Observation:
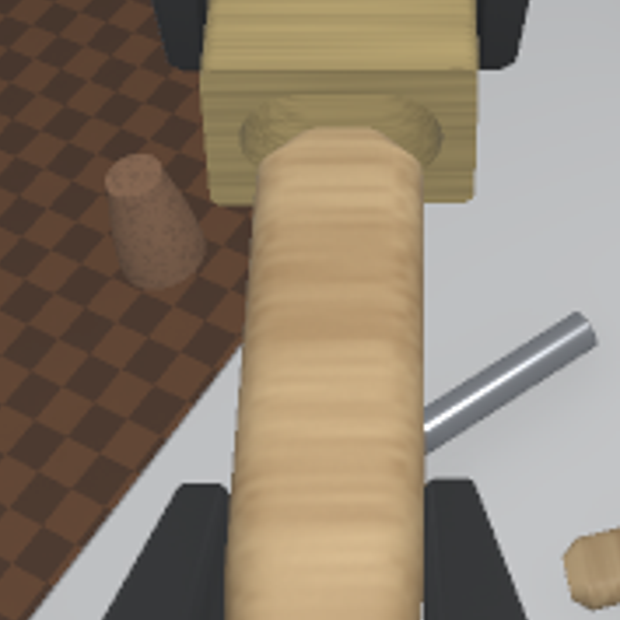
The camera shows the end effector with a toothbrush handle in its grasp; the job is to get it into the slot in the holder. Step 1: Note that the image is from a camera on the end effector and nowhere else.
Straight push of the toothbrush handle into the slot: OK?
Yes. It's lined up and straight, so push it straight in.

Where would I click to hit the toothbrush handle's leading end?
[341, 146]

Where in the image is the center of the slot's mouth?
[341, 139]

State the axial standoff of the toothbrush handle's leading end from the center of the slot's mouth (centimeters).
0.10
